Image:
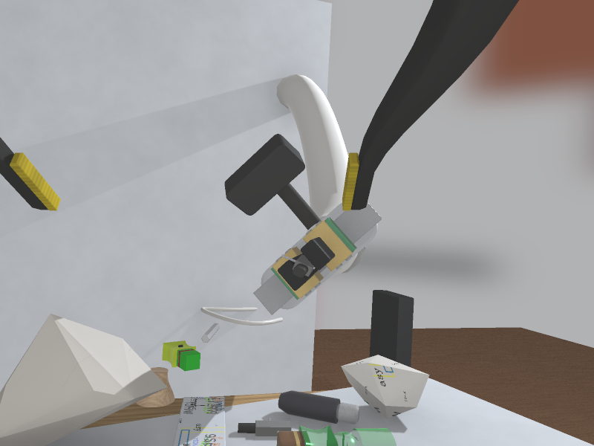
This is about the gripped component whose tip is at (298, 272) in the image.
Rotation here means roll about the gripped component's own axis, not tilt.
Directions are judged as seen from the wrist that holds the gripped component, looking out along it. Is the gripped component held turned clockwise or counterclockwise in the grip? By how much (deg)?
25 deg clockwise
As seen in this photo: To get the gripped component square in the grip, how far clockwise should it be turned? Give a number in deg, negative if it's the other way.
+25
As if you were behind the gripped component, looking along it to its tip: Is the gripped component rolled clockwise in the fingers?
Yes
